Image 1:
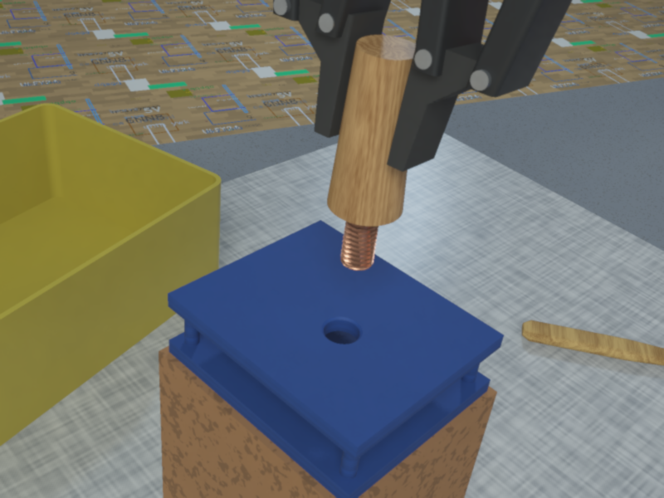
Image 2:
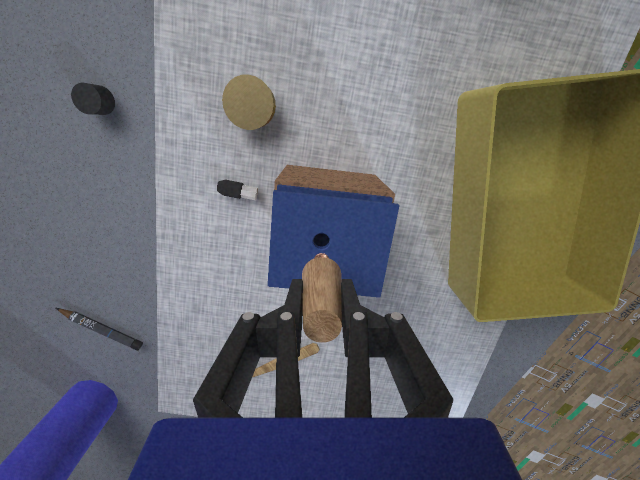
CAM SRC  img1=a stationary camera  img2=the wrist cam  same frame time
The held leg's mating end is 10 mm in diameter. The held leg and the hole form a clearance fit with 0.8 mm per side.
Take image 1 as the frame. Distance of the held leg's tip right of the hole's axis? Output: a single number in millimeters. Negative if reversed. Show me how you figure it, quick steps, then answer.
Tip at (356, 261), hole at (342, 330)
Gap along the axis ≈ 25.7 mm
Pushed straight in, it lands at (346, 326)
Its miss has a component of 4.2 px right
Scale that way ≈ 3.18 px/mm
Offset = 4.2 / 3.18 = 1.3 mm
So: 1.3

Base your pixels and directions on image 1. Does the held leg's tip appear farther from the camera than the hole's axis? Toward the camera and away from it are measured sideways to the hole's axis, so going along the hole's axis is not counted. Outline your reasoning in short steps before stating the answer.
Image 1: tip at (356, 261), hole at (342, 330)
Image 2: tip at (321, 260), hole at (321, 241)
Let g be the gap along the axis, d the offset away from image 1's camera, and s the offset to the right in image 1
s ≈ 1.3 mm
In image 1 it looks 20.7 mm out along the axis: 0.76 g + 0.66 d = 20.7
In image 2 it looks -0.1 mm across the axis (right is positive): 0.51 d - 0.86 s = -0.1
Solving: g = 25.5 mm, d = 2.0 mm
So: Yes

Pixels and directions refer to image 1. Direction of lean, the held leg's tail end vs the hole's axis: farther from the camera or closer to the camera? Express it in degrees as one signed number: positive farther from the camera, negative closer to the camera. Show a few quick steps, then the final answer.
If it were straight, the held leg would be seen about 54° from end-on
It's seen about 54° from end-on
Its tail end leans 54 - 54 = 0°
So: 0
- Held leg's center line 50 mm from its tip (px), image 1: (379, 108)
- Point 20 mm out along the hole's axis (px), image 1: (349, 280)
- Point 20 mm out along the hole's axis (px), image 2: (321, 252)
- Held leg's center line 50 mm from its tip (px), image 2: (322, 304)
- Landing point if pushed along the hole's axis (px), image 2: (321, 244)
